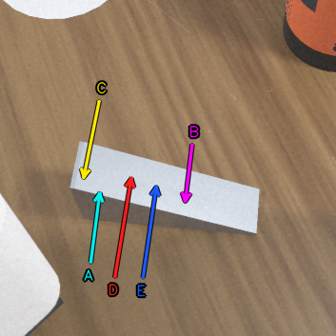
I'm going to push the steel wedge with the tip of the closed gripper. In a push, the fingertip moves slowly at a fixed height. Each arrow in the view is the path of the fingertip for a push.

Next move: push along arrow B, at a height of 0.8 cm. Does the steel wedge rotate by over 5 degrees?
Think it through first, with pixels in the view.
The push goes from (192, 144) to (185, 201).
In the view, it goes mostly down.
The center of mass is at (146, 192).
The push's line passes right of the center of mass.
Pushing down, right of the center of mass, turns it clockwise.
Answer: Yes
